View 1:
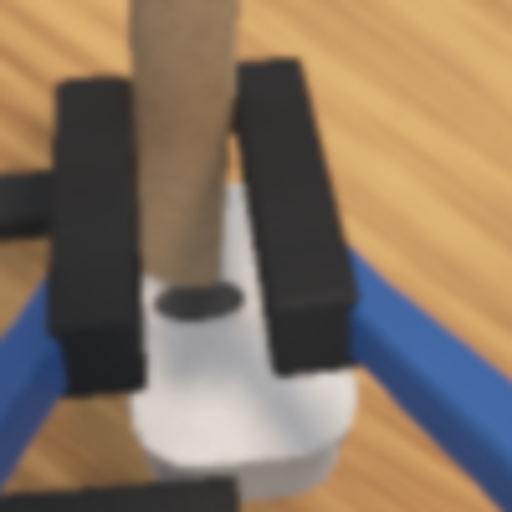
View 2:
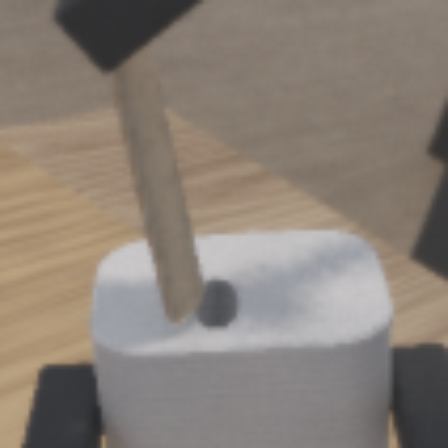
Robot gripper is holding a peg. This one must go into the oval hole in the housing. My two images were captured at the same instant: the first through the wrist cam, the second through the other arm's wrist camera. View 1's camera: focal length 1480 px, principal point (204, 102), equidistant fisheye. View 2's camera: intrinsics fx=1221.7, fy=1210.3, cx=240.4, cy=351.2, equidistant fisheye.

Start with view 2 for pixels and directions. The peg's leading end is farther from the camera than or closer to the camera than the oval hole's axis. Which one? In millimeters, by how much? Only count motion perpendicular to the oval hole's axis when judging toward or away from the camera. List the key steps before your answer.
View 2: leading end at (186, 306), oval hole at (216, 303)
View 1: leading end at (180, 274), oval hole at (199, 301)
Let g be the gap along the axis, d the offset away from view 2's camera, and s the offset to the right in view 2
s ≈ -3.8 mm
In view 2 it looks -0.1 mm out along the axis: 0.86 g + 0.51 d + 0.01 s = -0.1
In view 1 it looks -2.1 mm across the axis (right is positive): 1.0 d + 0.03 s = -2.1
Solving: g = 1.1 mm, d = -2.0 mm
Final answer: closer, 2.0 mm
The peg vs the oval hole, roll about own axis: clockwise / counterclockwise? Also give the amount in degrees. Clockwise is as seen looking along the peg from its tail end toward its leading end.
clockwise, 14°
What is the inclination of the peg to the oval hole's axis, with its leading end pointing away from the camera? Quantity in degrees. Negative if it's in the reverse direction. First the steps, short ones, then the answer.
If it were straight, the peg would be seen about 59° from end-on
It's seen about 63° from end-on
Its tail end leans 63 - 59 = 4° farther from the camera, so its leading end points closer to the camera
Final answer: -4
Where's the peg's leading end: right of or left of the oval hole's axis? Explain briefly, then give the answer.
Leading end at (186, 306), oval hole at (216, 303)
Gap along the axis ≈ 1.1 mm
Pushed straight in, it lands at (187, 313)
Its miss has a component of 29.6 px left
Scale that way ≈ 7.85 px/mm
Offset = 29.6 / 7.85 = 3.8 mm
Final answer: left
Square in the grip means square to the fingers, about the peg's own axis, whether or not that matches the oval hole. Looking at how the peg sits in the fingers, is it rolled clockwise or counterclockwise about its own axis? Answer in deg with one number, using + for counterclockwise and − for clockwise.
-14
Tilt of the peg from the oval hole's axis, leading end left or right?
right
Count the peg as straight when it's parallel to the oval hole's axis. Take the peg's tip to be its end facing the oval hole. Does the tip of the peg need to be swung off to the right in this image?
No.
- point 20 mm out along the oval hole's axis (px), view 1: (194, 257)
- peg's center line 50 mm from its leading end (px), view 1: (182, 76)
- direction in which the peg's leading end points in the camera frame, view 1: [-0.02, 0.52, 0.86]
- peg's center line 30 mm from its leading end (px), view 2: (135, 84)
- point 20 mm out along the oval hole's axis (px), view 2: (206, 162)
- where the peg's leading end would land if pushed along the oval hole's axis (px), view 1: (181, 276)
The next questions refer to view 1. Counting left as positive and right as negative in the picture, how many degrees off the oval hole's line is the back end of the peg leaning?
-3°
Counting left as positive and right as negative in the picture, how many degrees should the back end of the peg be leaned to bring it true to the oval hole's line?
3°
